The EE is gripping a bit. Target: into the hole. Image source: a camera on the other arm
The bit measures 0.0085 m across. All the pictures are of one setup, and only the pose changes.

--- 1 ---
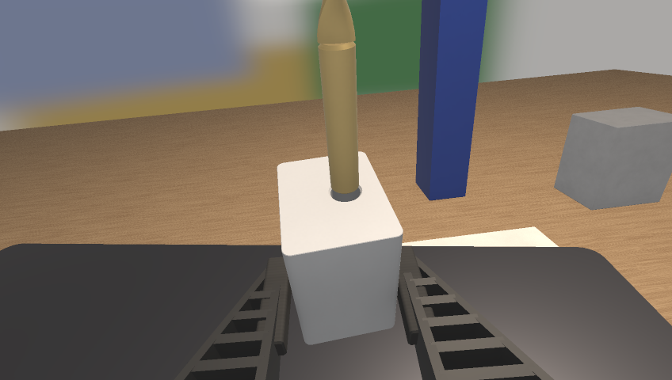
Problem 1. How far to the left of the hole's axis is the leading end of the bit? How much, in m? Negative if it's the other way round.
0.0000
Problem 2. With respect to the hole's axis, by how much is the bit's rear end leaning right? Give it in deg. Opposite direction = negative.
0
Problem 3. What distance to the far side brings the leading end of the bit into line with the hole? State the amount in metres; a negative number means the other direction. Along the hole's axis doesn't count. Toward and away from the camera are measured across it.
0.0000

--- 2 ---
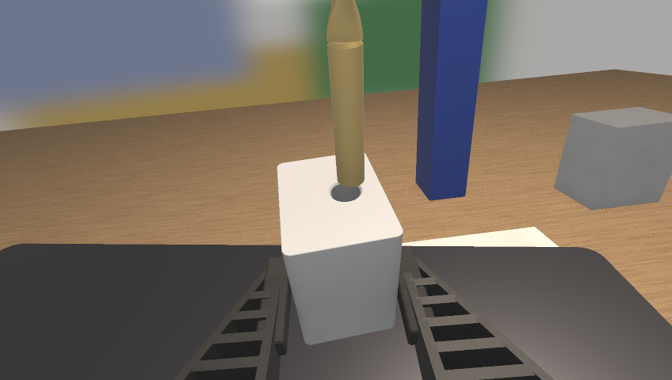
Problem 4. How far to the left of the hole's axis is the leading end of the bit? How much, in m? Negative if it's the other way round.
-0.0019
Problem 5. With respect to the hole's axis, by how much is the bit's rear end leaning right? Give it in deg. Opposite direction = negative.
0
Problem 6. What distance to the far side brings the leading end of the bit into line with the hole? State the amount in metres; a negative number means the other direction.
-0.0037

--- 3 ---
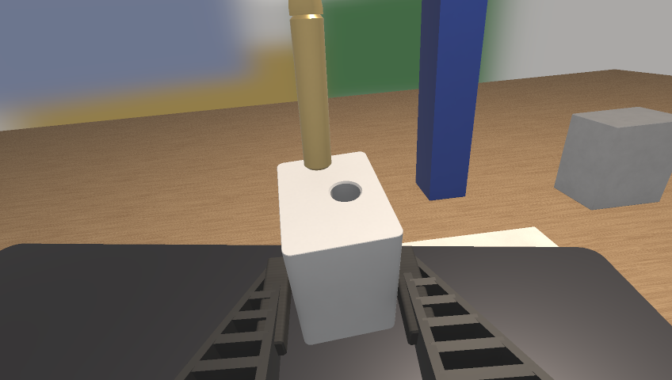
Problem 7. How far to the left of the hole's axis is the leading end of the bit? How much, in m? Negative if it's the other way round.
0.0077
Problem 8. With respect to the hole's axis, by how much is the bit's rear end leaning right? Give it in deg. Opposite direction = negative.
2
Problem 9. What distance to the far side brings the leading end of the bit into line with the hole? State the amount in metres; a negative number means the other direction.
-0.0063

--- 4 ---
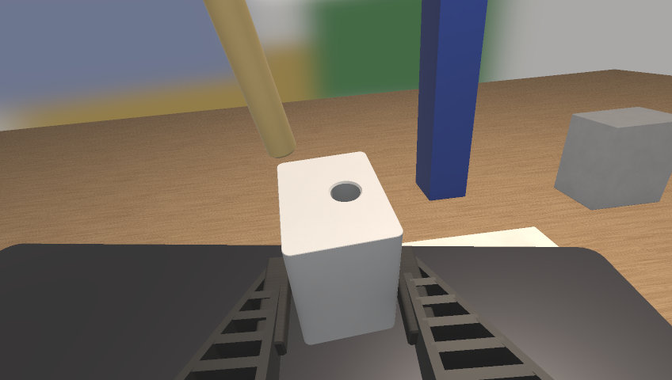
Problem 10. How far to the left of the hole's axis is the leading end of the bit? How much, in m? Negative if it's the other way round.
0.0168
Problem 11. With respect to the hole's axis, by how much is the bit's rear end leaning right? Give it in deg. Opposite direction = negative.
-9
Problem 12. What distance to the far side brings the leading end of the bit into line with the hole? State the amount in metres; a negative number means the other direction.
-0.0043

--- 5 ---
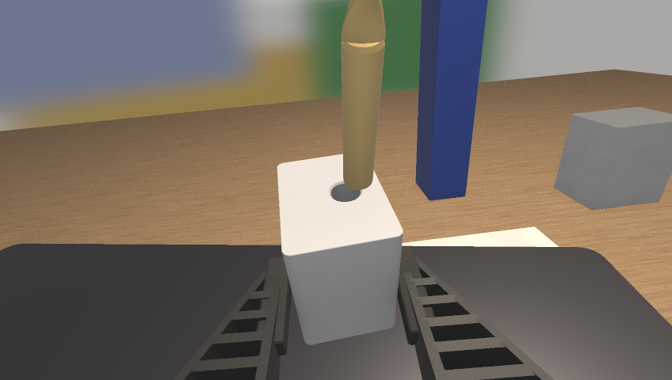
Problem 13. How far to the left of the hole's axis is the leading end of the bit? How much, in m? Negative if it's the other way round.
-0.0039
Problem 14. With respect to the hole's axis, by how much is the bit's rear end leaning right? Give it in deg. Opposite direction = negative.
2
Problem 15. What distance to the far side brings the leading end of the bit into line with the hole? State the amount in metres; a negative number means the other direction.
0.0019

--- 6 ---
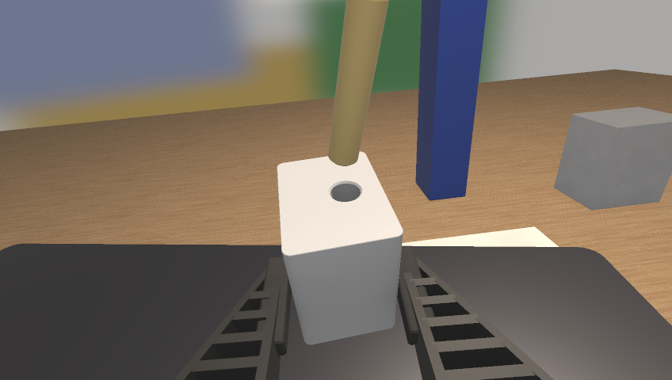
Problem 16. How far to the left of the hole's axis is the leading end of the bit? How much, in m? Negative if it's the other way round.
0.0002
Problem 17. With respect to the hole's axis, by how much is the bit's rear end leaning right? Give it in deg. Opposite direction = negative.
10
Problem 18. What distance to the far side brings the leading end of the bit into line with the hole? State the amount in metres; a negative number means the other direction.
0.0001

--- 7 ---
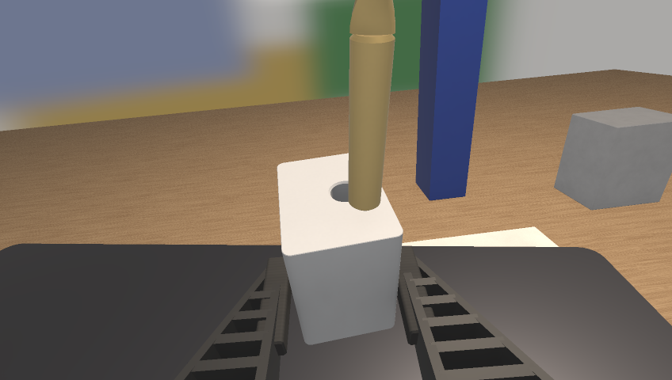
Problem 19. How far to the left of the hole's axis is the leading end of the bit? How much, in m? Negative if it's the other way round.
-0.0053
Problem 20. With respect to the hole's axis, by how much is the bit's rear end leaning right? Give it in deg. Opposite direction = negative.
3
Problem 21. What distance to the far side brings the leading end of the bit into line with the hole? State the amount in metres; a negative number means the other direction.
0.0120

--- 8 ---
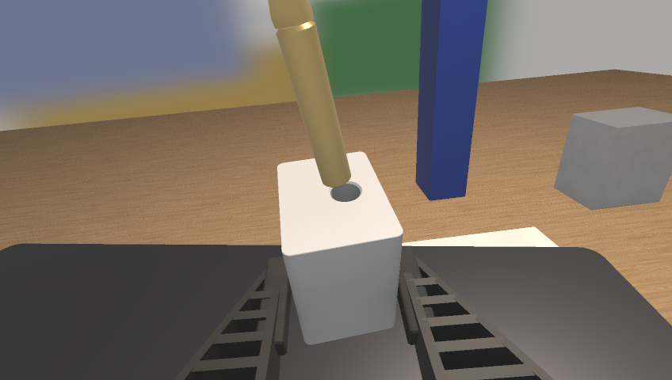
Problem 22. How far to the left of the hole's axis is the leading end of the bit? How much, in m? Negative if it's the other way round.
0.0022
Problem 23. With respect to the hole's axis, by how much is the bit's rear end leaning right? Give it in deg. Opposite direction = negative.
-9
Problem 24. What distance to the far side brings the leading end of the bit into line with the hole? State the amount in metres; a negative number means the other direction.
0.0034
